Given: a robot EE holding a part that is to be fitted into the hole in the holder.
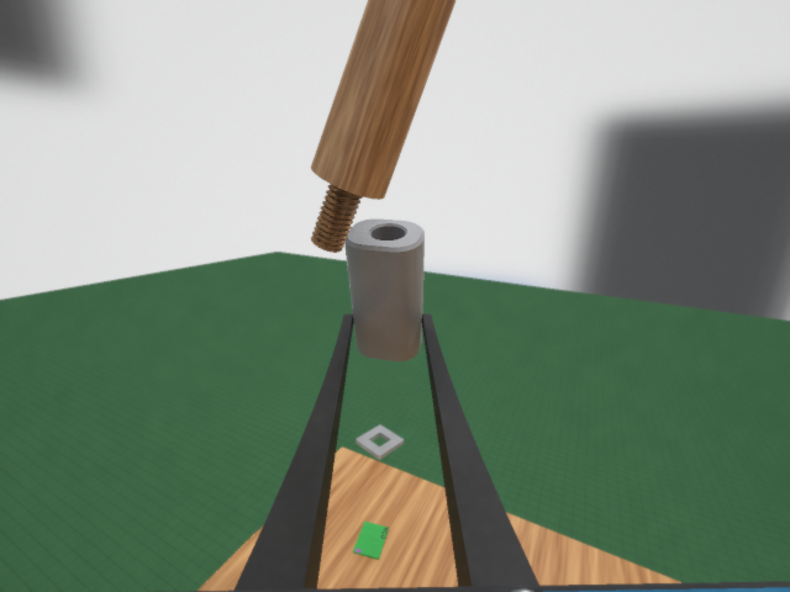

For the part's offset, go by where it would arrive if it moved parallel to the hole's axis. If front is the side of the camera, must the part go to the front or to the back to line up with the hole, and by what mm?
To the back, 13 mm.

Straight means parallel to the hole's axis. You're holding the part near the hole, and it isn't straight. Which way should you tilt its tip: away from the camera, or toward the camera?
away

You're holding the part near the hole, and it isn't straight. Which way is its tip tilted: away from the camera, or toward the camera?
toward

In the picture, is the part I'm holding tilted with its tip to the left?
Yes

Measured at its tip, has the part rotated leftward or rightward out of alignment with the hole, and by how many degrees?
Leftward, 24.9°

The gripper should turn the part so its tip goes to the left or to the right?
So the tip goes to the right.

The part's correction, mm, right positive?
19 mm
